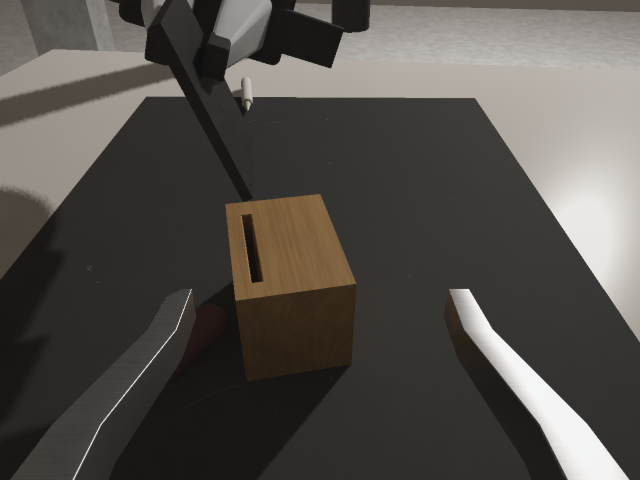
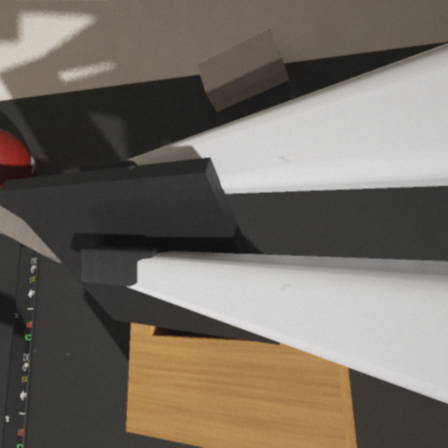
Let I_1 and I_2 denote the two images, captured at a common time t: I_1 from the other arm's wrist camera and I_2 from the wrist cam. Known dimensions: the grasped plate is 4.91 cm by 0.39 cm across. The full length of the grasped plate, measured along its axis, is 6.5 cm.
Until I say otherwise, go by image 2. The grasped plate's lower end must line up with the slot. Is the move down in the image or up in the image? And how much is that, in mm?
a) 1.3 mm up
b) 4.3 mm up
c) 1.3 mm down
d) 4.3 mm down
a
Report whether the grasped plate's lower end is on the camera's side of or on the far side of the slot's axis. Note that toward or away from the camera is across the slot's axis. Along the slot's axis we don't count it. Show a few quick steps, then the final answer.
Image 2: leading end at x=188, y=325, slot at x=215, y=331
Image 1: leading end at x=248, y=167, slot at x=251, y=245
Let g be the gap along the axis, d the offset away from image 2's camera, and s the offset downward in image 2
s ≈ 1.3 mm
In image 2 it looks 7.6 mm out along the axis: 0.3 g + 0.96 d - 0.01 s = 7.6
In image 1 it looks 31.5 mm out along the axis: 0.8 g - 0.57 d - 0.17 s = 31.5
Solving: g = 37.1 mm, d = -3.6 mm
So: camera's side
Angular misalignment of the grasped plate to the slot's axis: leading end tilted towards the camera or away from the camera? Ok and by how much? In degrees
6 degrees towards
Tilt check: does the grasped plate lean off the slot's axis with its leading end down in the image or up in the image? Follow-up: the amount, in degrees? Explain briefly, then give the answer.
Leading end at x=188, y=325
50 mm back along its center line: x=117, y=222
If it were straight, that would be at x=103, y=293
The difference has a component of 73.2 px up in the image
At about 4.61 px/mm, that's 73.2 / 4.61 = 15.9 mm
Its rear end leans asin(15.9 / 50) = 19° that way, so its leading end points down in the image
So: 19 degrees down
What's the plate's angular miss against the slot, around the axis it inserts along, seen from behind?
6 degrees clockwise
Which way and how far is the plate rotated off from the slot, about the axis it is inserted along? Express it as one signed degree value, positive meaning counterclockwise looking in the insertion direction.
-6°
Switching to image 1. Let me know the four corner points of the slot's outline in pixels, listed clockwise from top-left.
x=241, y=215, x=250, y=214, x=262, y=280, x=251, y=282
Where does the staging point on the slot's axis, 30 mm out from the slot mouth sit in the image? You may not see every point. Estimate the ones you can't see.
x=245, y=186
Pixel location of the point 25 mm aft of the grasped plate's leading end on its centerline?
x=221, y=113
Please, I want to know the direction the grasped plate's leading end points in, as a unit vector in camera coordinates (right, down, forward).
[0.32, 0.72, 0.61]
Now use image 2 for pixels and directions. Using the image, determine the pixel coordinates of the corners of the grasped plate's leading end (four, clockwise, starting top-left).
x=118, y=309, x=281, y=331, x=279, y=345, x=114, y=320
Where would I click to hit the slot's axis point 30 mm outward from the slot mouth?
x=187, y=320
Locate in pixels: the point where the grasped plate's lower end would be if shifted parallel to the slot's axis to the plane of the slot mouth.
x=224, y=338
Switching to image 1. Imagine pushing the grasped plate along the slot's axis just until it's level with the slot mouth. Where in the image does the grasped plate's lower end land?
x=255, y=240
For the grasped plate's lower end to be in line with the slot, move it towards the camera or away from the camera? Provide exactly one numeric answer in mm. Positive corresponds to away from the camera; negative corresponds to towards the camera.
-3.0
